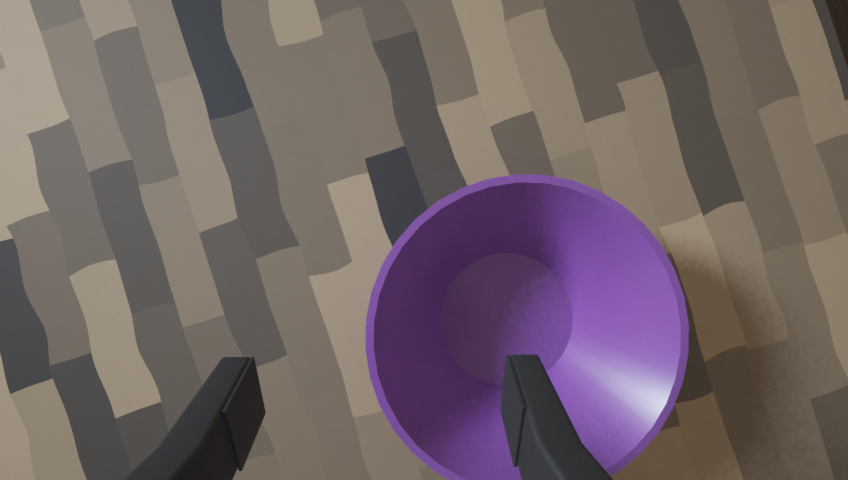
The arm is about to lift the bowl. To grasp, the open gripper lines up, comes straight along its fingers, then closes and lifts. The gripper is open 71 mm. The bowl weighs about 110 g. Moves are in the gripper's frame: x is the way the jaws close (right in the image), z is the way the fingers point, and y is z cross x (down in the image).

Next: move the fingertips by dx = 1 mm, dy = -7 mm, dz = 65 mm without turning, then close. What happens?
It swings in the fingers, since they grip too far from its center of mass.

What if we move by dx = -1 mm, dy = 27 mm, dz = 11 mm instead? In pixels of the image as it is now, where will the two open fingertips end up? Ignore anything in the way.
[280, 423] and [487, 421]

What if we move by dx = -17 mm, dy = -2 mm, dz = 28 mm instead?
[237, 323] and [440, 321]
